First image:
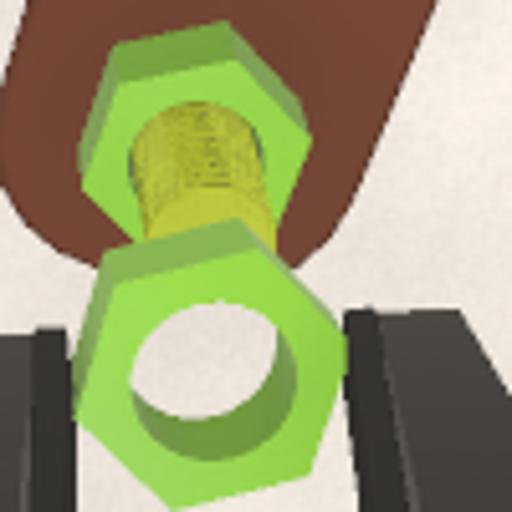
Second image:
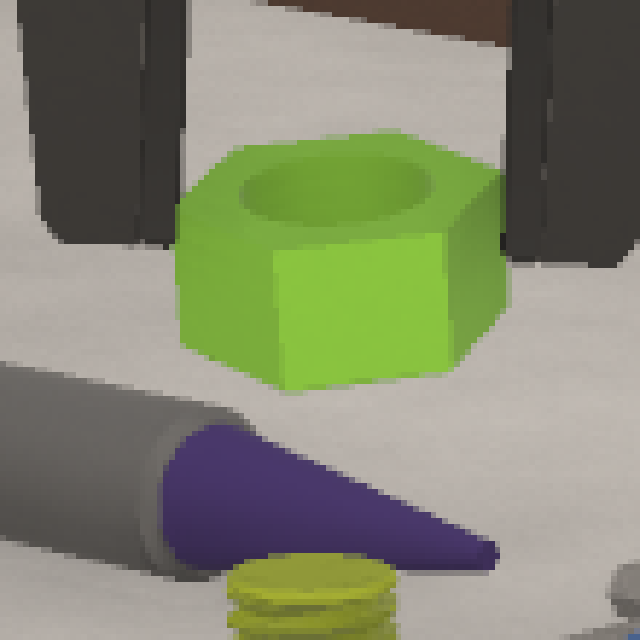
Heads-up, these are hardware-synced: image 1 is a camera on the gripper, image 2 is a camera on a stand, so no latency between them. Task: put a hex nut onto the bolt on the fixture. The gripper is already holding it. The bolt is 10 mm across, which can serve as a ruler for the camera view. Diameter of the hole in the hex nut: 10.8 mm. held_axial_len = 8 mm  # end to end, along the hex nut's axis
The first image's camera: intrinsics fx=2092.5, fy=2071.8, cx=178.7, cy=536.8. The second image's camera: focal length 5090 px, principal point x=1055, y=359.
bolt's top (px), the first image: x=211, y=247
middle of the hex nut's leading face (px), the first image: x=197, y=343
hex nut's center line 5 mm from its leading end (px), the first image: x=207, y=366
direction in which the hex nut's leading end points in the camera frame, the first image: [-0.12, -0.38, 0.92]
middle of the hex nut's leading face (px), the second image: x=347, y=329
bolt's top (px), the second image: x=311, y=572
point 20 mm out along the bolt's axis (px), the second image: x=308, y=224
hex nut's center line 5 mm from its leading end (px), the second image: x=341, y=247
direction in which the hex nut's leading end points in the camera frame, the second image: [0.01, 0.91, 0.40]
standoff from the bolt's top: 1.40 cm
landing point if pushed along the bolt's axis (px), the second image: x=349, y=571
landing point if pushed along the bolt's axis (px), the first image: x=183, y=251
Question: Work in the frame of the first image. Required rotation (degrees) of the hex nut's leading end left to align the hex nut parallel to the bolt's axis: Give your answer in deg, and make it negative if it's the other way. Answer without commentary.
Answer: -5
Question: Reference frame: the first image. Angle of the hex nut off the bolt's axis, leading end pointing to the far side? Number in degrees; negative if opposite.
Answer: 11
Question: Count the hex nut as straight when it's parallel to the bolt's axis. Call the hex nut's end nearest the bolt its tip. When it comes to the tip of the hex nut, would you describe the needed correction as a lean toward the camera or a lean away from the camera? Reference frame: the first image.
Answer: Toward
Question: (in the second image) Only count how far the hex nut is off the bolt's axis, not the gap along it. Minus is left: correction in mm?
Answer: -2.1 mm
